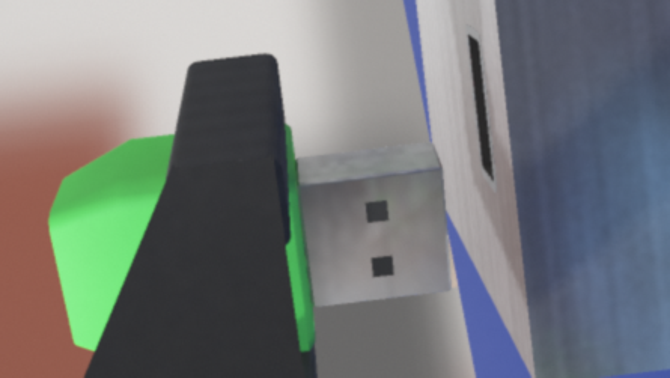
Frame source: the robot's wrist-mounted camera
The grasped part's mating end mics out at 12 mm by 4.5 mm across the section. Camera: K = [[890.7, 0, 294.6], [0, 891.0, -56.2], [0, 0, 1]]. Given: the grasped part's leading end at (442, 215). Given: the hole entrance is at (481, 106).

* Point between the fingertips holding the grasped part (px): (254, 219)
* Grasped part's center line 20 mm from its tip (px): (210, 243)
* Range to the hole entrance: 8.2 cm
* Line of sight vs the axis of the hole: 80°
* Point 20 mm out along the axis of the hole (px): (256, 133)
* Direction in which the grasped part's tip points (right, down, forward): [0.99, -0.12, 0.00]

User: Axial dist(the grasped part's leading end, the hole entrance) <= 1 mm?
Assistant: No
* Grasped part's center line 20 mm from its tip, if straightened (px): (210, 243)
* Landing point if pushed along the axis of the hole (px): (499, 208)

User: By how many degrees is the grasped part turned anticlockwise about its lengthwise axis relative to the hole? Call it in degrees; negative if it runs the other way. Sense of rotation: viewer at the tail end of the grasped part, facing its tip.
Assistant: -13
